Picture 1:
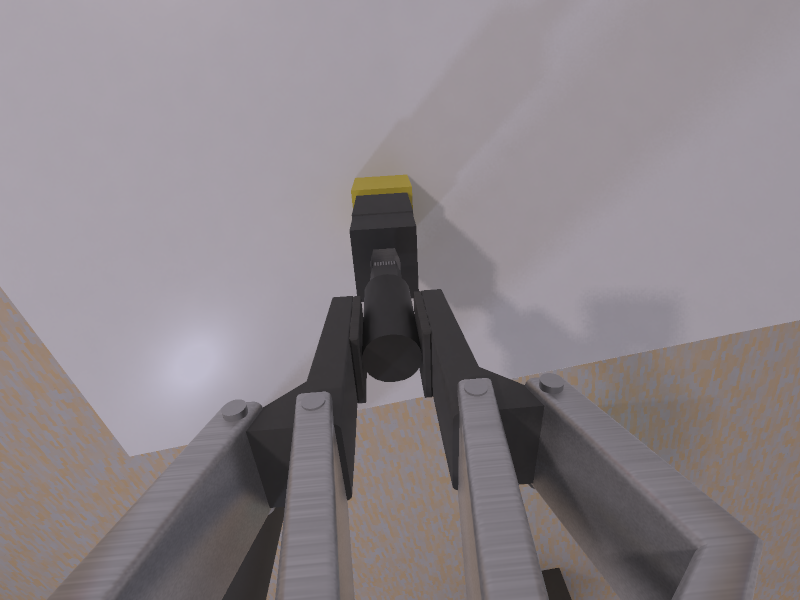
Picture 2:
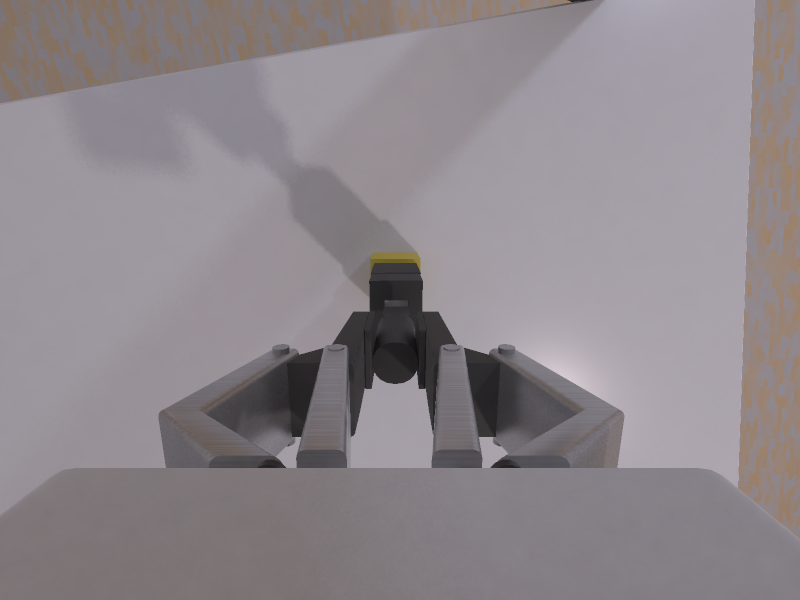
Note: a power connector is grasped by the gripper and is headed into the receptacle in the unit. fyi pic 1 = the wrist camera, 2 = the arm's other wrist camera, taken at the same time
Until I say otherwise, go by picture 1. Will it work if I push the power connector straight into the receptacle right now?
Yes. It's lined up and straight, so guide it straight in.
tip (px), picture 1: (385, 276)
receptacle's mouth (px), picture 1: (385, 264)
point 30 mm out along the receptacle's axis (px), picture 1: (386, 294)
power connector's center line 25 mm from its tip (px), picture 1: (388, 305)
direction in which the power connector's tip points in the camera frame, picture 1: [-0.06, -0.45, 0.89]
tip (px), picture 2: (396, 319)
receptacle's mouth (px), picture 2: (396, 313)
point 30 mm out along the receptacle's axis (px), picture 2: (396, 330)
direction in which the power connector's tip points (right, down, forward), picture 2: [0.00, -0.22, 0.98]
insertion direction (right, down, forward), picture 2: [-0.02, -0.22, 0.98]
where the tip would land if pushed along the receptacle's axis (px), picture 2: (396, 312)
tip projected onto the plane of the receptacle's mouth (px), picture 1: (385, 264)
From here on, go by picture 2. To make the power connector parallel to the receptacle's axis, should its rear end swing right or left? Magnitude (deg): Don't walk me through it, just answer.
1 deg right
